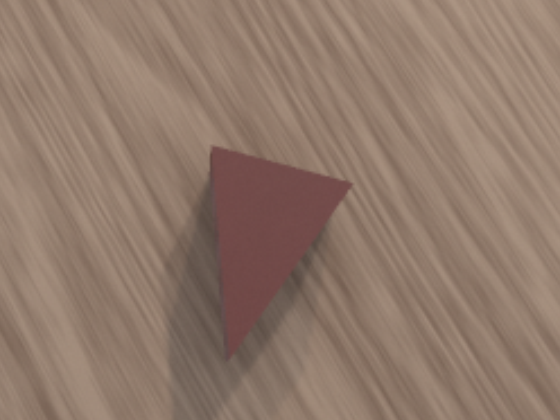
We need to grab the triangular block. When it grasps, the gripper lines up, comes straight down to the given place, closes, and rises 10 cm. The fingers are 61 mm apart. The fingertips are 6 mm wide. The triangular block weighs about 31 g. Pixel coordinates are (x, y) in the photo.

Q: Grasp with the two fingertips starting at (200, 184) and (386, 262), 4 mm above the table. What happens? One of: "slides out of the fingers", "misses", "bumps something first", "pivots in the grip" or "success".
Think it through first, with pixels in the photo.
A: Way in: clear.
The fingers overlap it by 28 mm from their tips.
Width at the pads: 35 mm
Once gripped, the pads press on it about 20° from head-on.
Weight: about 31 g
Center of mass: (260, 237), 11 mm horizontally from the middle of where it's gripped
The pads can hold that.
Answer: success
